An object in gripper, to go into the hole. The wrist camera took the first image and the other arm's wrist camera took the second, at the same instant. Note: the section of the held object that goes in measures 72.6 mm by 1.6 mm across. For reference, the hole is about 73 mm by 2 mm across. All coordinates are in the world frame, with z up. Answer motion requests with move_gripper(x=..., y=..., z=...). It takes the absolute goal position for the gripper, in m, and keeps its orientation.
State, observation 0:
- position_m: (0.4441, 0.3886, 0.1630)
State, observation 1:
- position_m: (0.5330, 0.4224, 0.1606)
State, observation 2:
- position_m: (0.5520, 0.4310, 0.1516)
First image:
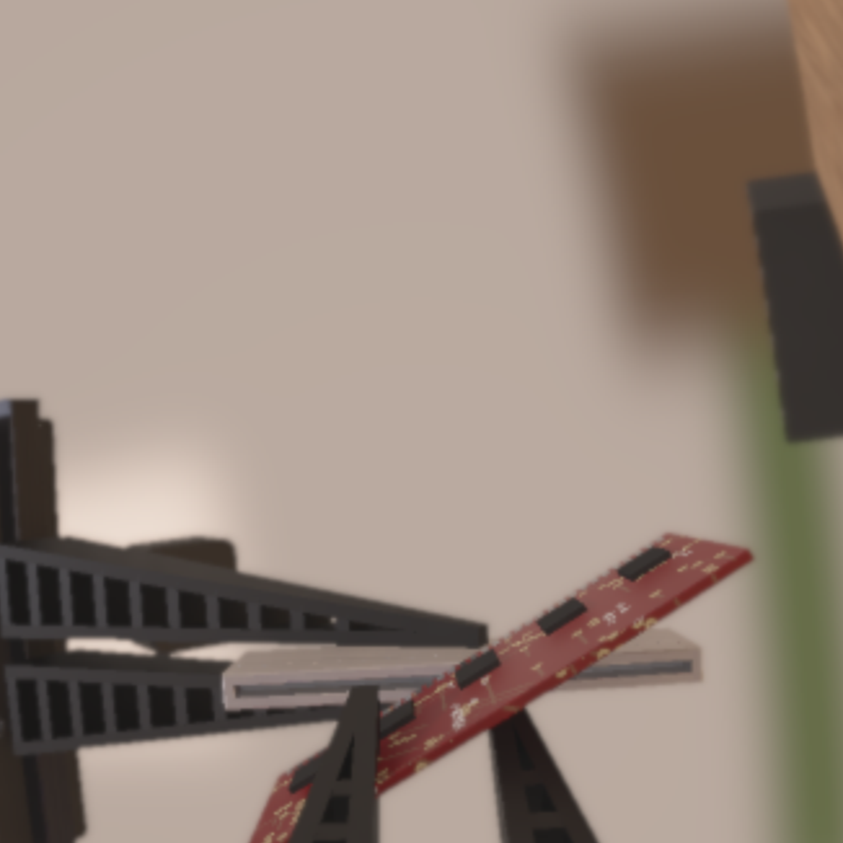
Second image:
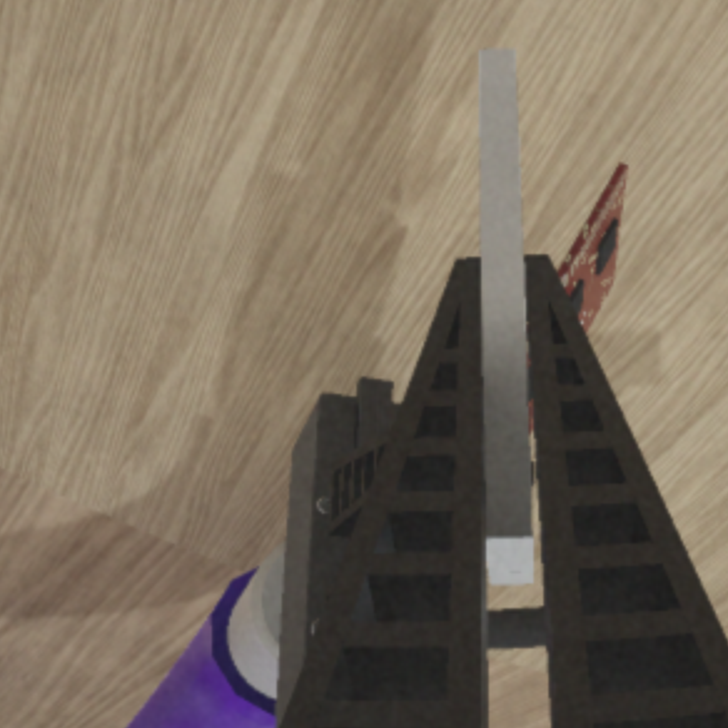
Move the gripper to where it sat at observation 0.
move_gripper(x=0.4441, y=0.3886, z=0.1630)
